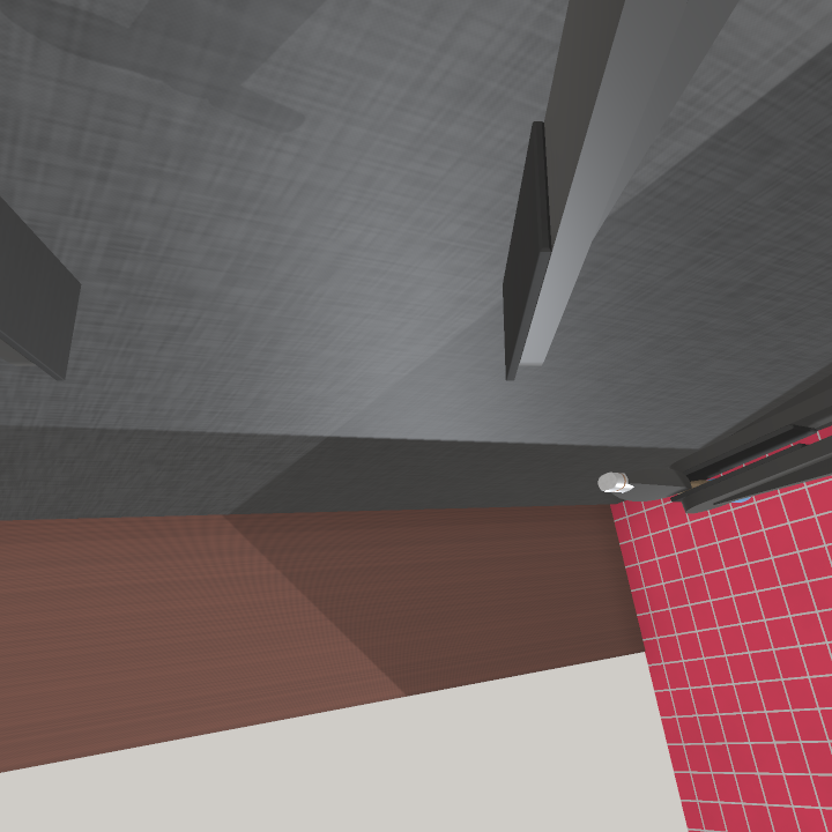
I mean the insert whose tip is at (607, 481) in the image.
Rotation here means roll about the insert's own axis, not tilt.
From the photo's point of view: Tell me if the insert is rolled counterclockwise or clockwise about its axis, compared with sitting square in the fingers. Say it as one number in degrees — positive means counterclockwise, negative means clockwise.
-1
